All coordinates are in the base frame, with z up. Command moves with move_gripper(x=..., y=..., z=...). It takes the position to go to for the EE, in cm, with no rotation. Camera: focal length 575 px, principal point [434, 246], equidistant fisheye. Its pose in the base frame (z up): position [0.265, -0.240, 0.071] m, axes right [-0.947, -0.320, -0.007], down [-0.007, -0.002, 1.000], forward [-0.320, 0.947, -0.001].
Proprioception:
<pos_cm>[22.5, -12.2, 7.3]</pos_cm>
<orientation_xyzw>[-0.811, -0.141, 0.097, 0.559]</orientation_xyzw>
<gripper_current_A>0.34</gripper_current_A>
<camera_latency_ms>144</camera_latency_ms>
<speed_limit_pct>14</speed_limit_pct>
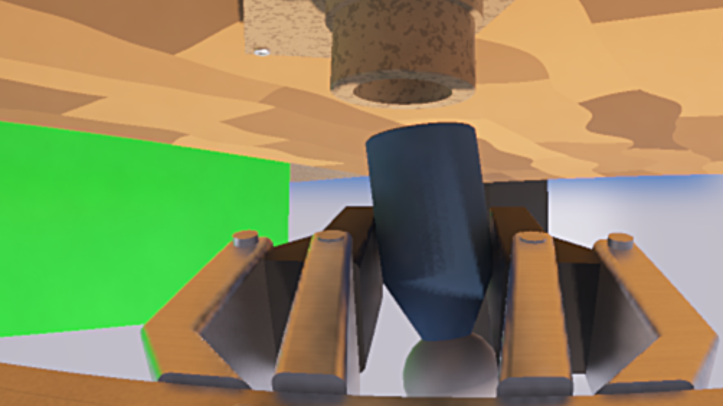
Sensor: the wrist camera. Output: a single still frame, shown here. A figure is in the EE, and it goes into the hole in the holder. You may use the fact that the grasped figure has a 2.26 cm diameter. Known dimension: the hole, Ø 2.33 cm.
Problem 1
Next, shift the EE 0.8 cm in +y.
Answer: move_gripper(x=22.5, y=-11.4, z=7.3)
